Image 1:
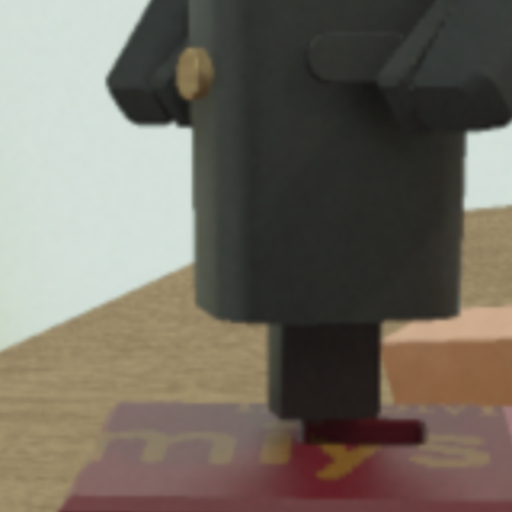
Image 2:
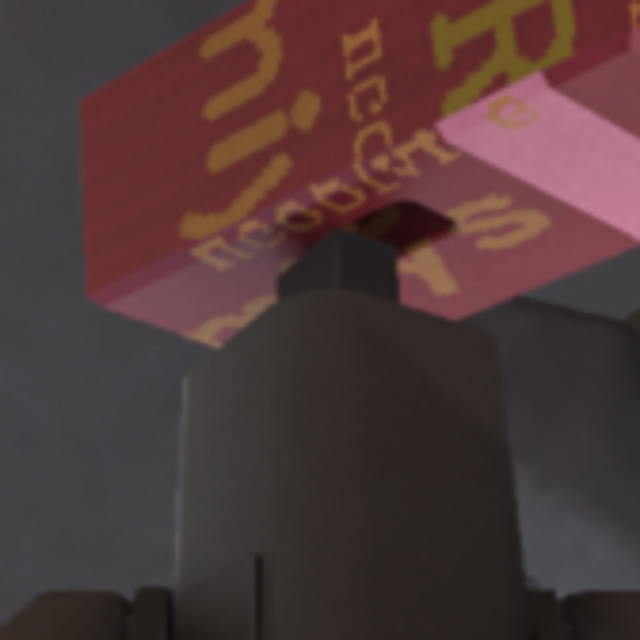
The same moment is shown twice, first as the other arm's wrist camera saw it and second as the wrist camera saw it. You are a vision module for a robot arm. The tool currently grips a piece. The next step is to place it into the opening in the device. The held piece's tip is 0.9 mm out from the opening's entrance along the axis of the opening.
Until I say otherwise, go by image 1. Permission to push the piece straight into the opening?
No. Swing the piece's back end 6° toward the camera, pivoting on its tip. Turn it 16° clockwise, as seen from its back end. Shift the piece 2.8 mm right and 1.2 mm toward the camera. Then guide it straight in.
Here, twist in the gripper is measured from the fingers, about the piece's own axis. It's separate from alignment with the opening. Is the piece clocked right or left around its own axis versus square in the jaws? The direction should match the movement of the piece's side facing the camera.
Left
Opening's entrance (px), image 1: (362, 431)
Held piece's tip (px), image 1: (323, 413)
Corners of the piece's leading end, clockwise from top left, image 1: (265, 409), (363, 405), (382, 418), (280, 422)
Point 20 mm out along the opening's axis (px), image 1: (363, 150)
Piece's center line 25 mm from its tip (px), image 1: (326, 61)
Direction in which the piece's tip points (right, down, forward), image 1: [-0.01, 1.00, 0.07]
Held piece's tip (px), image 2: (335, 262)
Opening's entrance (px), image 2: (380, 238)
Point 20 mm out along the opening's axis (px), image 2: (415, 550)
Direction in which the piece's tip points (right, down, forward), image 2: [0.02, -0.84, 0.55]
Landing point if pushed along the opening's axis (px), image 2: (334, 248)
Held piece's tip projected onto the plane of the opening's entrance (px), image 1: (323, 426)
